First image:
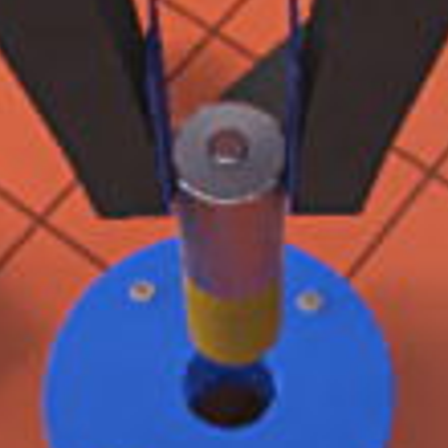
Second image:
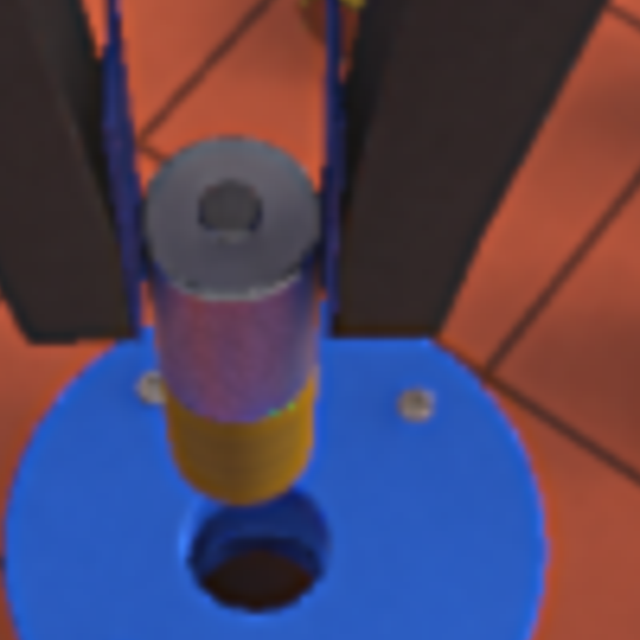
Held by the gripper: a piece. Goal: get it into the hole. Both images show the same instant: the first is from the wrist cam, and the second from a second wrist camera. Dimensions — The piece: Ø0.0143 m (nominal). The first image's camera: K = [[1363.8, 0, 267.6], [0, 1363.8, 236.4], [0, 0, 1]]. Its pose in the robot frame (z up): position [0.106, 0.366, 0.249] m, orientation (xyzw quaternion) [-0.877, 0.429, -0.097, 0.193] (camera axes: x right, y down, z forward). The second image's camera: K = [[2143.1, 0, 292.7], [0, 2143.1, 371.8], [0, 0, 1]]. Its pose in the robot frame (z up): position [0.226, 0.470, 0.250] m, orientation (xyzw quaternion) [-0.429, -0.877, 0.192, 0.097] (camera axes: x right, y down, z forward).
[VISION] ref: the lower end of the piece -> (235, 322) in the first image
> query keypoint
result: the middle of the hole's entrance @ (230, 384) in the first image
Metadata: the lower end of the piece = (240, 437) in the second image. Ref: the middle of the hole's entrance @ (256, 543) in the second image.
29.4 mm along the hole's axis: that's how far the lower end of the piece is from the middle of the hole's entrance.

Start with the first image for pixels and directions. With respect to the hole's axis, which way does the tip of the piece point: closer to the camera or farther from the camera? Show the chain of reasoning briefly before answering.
If it were straight, the piece would be seen about 21° from end-on
It's seen about 25° from end-on
Its top leans 25 - 21 = 4° farther from the camera, so its tip points closer to the camera
Answer: closer
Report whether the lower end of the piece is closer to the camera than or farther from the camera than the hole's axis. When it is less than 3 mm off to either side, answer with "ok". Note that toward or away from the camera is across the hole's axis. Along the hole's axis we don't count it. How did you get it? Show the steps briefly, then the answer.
The first image: tip at (235, 322), hole at (230, 384)
The second image: tip at (240, 437), hole at (256, 543)
Let g be the gap along the axis, d the offset away from the first image's camera, and s the offset to the right in the first image
s ≈ 1.2 mm
In the first image it looks 9.2 mm out along the axis: 0.32 g + 0.95 d - 0.01 s = 9.2
In the second image it looks 10.5 mm out along the axis: 0.35 g - 0.94 d - 0.02 s = 10.5
Solving: g = 29.5 mm, d = -0.2 mm
Answer: ok
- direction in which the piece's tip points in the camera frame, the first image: [0.00, 0.47, 0.88]
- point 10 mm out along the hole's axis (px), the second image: (255, 510)
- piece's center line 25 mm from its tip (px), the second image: (236, 340)
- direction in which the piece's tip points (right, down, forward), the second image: [-0.01, 0.37, 0.93]
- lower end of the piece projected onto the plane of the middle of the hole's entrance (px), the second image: (245, 541)
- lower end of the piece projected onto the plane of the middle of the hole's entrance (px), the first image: (238, 385)
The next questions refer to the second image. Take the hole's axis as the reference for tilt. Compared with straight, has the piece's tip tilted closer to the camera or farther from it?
Farther from the camera.
